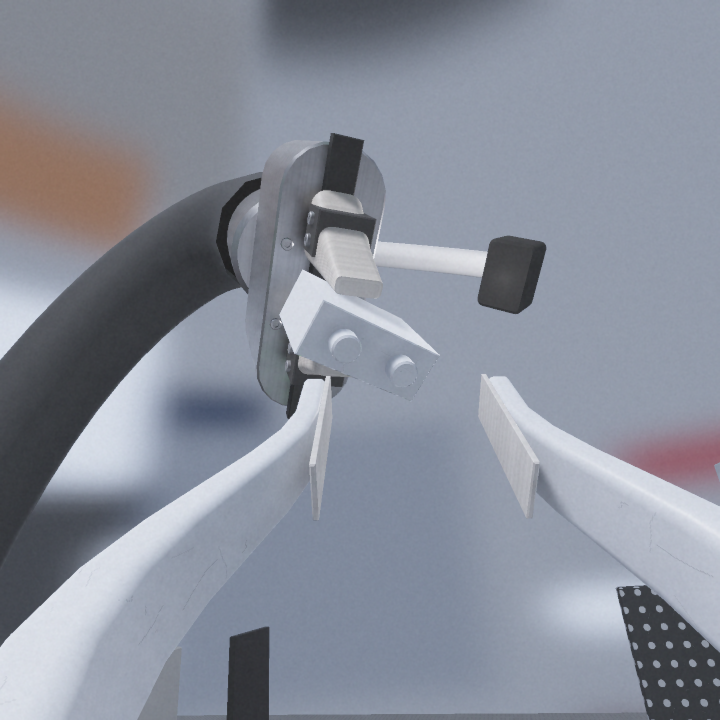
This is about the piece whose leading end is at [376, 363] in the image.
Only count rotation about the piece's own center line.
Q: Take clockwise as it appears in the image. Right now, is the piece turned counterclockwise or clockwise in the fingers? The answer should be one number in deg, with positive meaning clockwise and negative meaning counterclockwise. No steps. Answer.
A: 19

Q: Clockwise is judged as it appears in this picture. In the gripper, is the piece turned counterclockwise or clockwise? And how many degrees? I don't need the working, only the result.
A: Clockwise, 19 degrees

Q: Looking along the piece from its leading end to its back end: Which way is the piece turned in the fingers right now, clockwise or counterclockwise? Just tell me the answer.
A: Clockwise

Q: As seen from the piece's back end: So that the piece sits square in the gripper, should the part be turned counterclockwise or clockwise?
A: Clockwise
